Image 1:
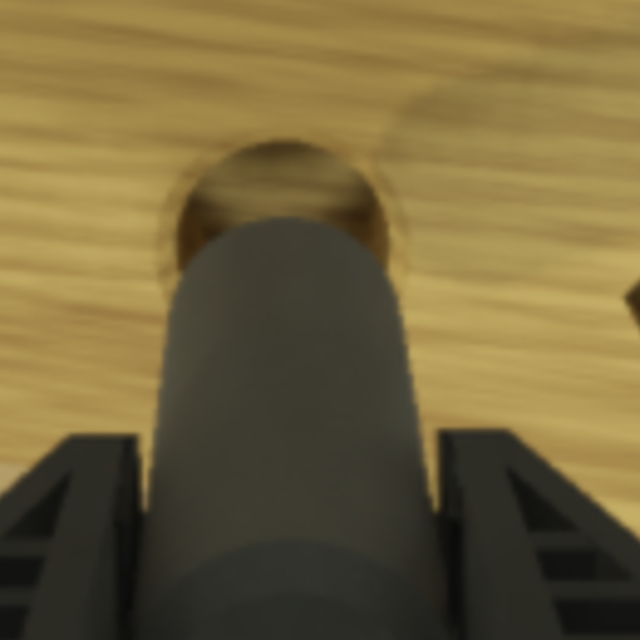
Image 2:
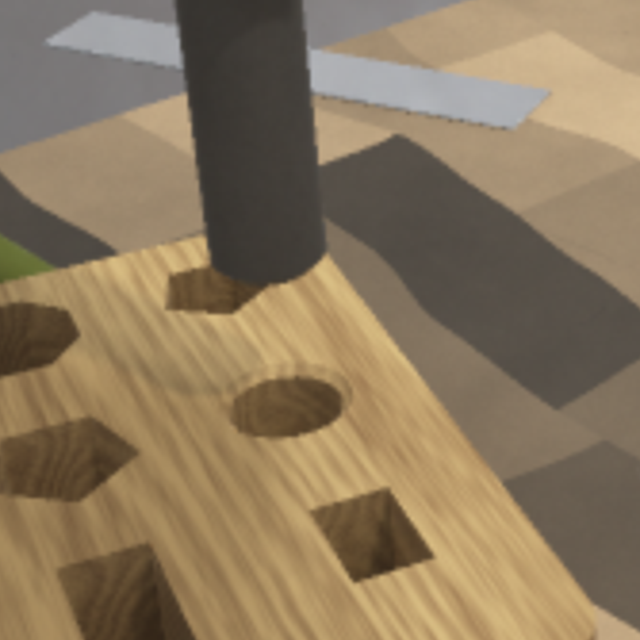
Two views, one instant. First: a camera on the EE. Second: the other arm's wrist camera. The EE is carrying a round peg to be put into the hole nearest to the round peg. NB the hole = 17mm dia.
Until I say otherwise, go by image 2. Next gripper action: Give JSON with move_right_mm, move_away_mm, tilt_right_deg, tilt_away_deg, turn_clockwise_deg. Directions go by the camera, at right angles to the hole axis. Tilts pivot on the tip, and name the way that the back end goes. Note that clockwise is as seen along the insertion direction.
{"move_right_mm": 0.1, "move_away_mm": 0.0, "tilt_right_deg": 0, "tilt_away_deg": 0, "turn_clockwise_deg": 0}
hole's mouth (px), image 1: (282, 250)
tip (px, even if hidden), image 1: (284, 325)
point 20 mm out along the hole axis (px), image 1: (283, 314)
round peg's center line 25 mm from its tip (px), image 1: (286, 423)
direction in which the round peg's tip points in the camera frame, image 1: [0.02, -0.14, 0.99]
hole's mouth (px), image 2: (285, 399)
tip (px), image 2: (269, 263)
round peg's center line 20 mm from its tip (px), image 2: (254, 138)
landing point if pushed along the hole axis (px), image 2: (284, 398)
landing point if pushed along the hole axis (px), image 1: (283, 250)
